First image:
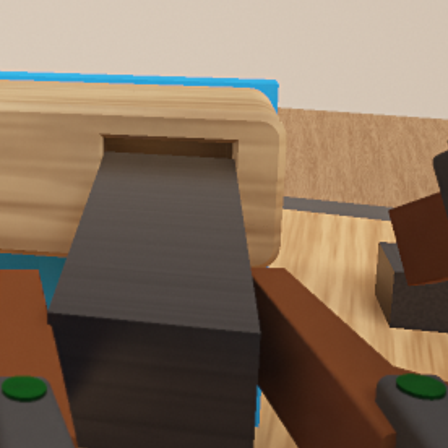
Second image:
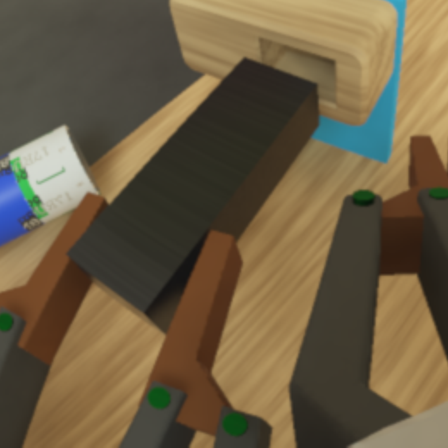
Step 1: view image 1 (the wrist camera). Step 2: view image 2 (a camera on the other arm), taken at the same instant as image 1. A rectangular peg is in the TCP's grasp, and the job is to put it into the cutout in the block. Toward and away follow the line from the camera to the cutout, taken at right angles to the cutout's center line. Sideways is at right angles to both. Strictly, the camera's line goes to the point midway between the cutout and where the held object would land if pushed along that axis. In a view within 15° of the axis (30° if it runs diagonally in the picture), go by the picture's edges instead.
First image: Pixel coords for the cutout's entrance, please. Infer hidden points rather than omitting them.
[165, 185]

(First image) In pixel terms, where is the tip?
[167, 198]

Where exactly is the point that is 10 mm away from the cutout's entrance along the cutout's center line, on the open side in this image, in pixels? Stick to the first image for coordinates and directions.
[166, 200]

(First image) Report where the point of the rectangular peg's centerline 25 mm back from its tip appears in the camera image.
[162, 242]

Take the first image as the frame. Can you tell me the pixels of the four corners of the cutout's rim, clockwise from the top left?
[103, 138], [233, 144], [229, 233], [101, 225]

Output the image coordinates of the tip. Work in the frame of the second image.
[282, 91]

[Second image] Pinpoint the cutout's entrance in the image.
[295, 72]

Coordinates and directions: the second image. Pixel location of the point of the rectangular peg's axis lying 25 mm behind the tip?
[234, 149]

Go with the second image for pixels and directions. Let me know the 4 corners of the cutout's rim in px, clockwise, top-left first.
[256, 38], [333, 61], [334, 106], [263, 81]

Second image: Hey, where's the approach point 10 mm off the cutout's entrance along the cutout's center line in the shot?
[279, 93]

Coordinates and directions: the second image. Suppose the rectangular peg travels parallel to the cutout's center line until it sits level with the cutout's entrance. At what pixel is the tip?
[295, 72]

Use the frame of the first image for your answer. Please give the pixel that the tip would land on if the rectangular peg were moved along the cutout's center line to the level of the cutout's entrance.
[166, 185]

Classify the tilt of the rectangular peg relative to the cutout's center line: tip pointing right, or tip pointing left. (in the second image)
Right

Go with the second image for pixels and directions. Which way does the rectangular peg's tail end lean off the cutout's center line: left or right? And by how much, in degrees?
2° left

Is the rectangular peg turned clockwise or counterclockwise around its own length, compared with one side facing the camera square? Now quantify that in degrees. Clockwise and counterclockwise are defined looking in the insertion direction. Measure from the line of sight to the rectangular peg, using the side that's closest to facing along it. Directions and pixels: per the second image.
30° counterclockwise

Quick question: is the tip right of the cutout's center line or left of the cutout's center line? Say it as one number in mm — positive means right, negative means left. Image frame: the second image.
0

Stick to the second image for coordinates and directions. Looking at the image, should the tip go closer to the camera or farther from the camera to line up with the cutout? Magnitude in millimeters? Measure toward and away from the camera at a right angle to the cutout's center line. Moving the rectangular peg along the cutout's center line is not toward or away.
0 mm
